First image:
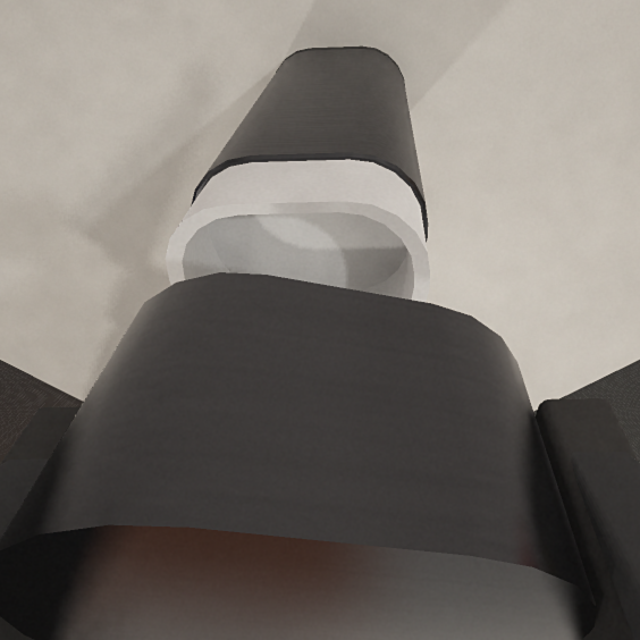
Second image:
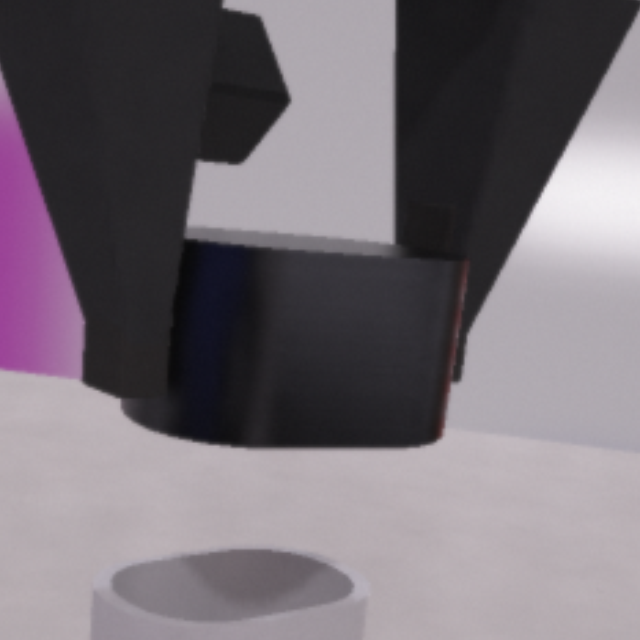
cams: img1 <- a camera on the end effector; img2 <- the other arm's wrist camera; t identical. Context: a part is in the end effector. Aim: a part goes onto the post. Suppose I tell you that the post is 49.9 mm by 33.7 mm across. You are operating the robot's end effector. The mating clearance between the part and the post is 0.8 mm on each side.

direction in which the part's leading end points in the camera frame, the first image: [0.00, -0.64, 0.76]
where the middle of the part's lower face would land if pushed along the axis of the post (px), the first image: (338, 281)
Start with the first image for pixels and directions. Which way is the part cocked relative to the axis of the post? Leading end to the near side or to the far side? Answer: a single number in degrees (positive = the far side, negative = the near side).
-1
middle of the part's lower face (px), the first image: (326, 393)
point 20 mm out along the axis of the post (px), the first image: (284, 356)
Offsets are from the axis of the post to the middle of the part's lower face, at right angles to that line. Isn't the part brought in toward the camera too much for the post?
Yes
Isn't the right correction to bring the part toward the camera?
No
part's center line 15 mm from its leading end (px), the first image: (317, 488)
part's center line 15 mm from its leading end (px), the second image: (293, 333)
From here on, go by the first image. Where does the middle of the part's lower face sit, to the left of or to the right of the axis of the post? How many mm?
7.3 mm right
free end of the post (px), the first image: (299, 283)
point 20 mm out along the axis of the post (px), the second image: (245, 470)
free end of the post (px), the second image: (234, 582)
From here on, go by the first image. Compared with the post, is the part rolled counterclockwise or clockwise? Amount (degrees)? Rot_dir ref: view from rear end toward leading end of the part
14 degrees clockwise
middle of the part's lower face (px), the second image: (283, 420)
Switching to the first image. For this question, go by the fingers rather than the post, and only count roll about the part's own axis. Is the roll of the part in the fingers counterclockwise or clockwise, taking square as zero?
clockwise
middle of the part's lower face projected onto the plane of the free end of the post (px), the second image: (268, 575)
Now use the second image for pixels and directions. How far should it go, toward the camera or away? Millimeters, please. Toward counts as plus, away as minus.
+5.0 mm
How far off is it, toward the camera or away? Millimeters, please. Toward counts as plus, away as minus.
-5.0 mm
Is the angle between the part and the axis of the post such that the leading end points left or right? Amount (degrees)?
1 degree left
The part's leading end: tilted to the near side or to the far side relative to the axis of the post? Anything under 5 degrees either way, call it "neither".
neither
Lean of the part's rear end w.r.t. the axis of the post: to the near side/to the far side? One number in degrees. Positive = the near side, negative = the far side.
0
